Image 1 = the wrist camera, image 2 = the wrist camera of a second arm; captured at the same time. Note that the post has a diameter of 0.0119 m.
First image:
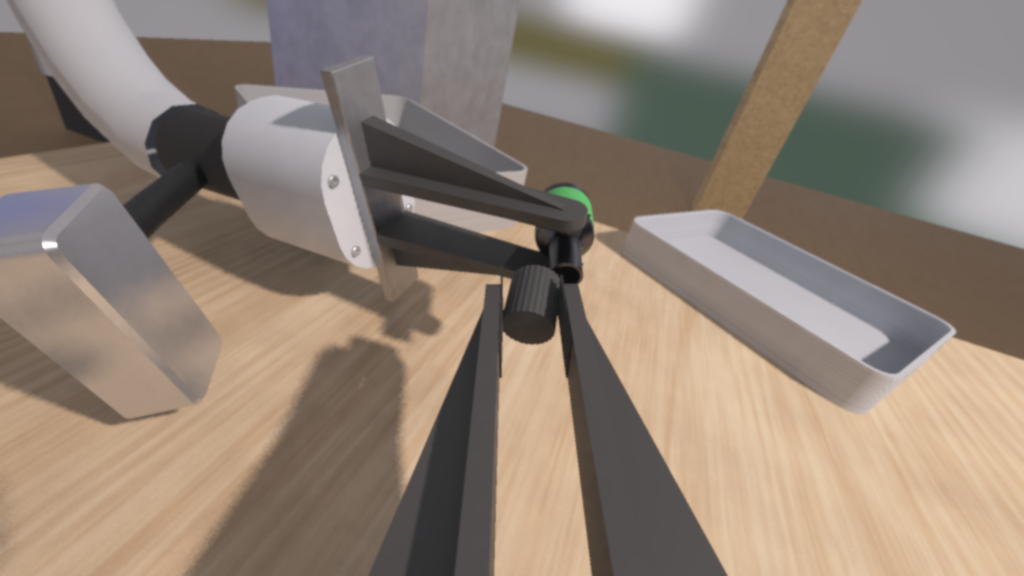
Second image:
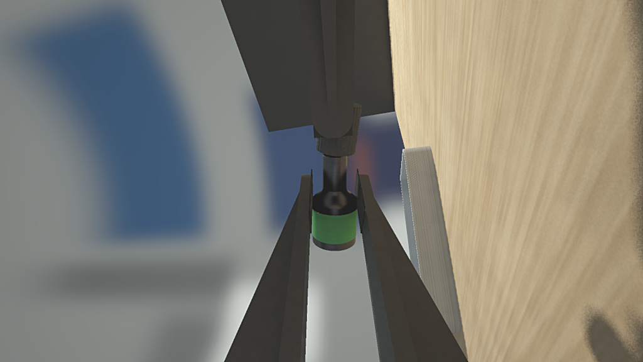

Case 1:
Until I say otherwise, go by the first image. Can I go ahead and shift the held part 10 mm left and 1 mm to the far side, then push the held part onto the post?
No. That move goes the wrong way. Swing the held part's rear end 7 degrees right and 5 degrees to the near side, pivoting on its leading end. Move the held part 10 mm right and 1 mm to the far side. Then push it straight on.
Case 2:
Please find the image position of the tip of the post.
[566, 276]
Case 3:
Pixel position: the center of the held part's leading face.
[536, 283]
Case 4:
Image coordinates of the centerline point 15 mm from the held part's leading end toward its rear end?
[529, 317]
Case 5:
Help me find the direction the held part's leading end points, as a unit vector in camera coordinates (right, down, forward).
[0.18, -0.73, 0.66]
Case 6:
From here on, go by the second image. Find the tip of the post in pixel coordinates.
[334, 154]
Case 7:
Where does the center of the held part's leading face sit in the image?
[335, 149]
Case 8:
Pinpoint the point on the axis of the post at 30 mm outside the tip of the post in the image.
[335, 88]
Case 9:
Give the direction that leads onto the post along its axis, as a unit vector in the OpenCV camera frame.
[0.01, 0.95, 0.32]
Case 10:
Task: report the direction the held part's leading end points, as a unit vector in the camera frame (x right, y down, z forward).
[-0.08, 0.90, 0.42]
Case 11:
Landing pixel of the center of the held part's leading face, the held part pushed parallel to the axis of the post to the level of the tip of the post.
[335, 159]
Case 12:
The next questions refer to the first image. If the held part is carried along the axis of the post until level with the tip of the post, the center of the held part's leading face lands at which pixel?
[536, 274]
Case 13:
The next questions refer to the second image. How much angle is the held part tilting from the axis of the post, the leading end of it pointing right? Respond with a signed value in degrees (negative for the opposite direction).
-6
